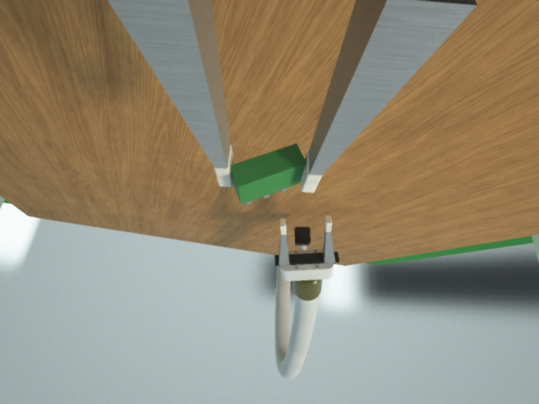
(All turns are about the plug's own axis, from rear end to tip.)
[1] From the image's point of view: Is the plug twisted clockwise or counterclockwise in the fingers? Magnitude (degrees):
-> counterclockwise, 25 deg
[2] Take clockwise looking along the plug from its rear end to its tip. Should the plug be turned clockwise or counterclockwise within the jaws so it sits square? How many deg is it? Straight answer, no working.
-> clockwise, 25 deg
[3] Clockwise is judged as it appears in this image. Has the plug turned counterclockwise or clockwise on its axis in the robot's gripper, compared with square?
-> counterclockwise
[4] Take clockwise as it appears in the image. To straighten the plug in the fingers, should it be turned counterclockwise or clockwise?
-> clockwise
